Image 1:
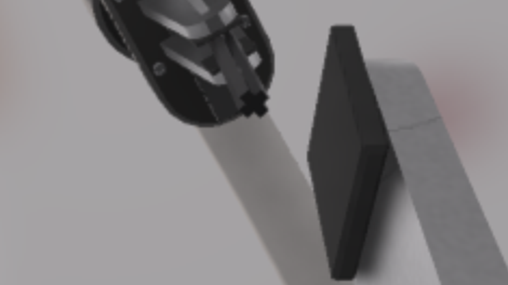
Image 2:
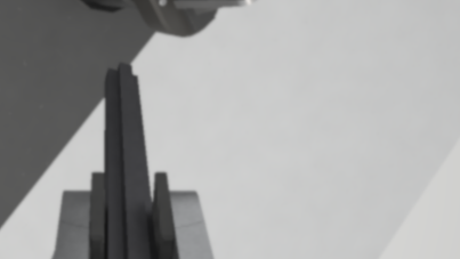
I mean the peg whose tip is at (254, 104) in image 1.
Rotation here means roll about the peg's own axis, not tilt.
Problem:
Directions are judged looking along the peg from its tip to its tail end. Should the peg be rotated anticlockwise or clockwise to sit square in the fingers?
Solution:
Clockwise
